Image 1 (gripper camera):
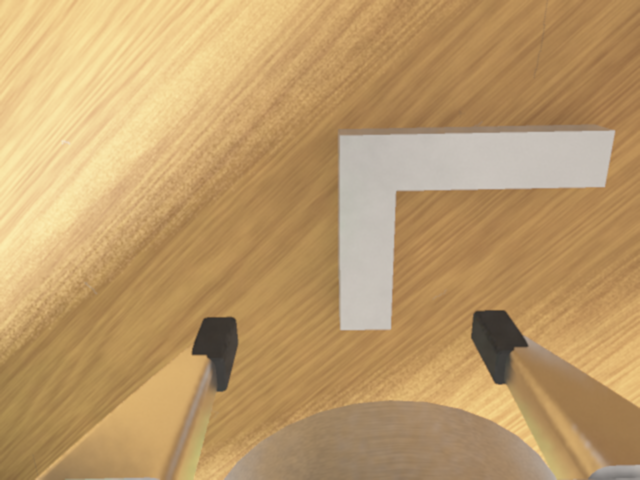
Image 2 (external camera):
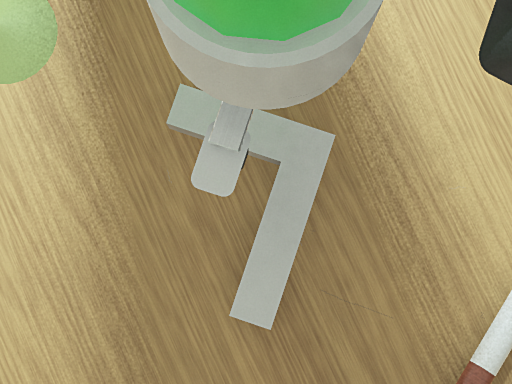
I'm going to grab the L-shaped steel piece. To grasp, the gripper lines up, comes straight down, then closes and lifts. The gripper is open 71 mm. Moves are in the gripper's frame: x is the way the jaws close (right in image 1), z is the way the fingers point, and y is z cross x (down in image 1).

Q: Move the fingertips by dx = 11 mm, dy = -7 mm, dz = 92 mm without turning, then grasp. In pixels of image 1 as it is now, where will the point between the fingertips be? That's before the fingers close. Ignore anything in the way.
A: (364, 211)

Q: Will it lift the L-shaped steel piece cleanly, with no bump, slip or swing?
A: Yes.
